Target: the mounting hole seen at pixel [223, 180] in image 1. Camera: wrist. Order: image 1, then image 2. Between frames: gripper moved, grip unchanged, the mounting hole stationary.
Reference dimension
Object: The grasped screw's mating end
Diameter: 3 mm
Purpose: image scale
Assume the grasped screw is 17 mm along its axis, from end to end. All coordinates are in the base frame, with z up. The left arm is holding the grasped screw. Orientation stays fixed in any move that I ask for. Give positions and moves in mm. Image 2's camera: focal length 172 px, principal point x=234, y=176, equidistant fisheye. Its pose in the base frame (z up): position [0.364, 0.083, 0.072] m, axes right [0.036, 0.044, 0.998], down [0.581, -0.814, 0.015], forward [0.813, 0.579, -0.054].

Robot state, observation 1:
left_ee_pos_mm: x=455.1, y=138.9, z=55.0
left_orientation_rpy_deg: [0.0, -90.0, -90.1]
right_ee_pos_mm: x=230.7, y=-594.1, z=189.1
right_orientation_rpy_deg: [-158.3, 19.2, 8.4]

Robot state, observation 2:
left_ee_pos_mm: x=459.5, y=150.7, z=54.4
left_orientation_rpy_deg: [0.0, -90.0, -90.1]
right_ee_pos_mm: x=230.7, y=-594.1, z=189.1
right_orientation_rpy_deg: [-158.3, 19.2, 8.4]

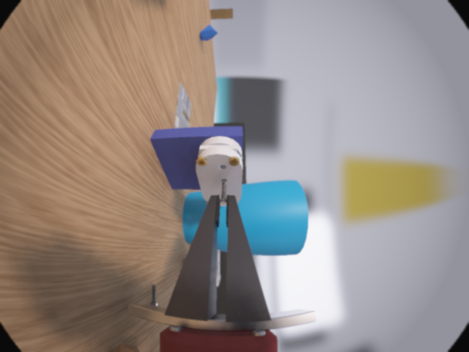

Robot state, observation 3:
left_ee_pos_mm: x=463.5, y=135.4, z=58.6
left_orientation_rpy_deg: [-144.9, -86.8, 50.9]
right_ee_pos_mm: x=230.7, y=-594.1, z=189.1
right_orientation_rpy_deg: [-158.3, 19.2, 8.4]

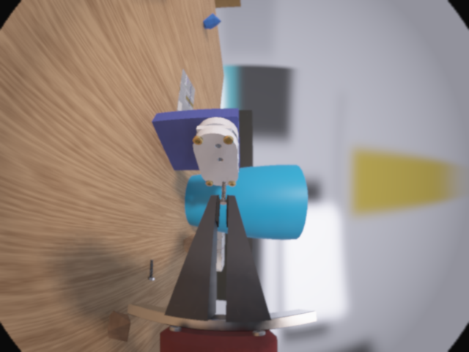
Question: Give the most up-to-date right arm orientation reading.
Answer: [-158.3, 19.2, 8.4]
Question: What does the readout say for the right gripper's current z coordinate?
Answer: 189.1 mm
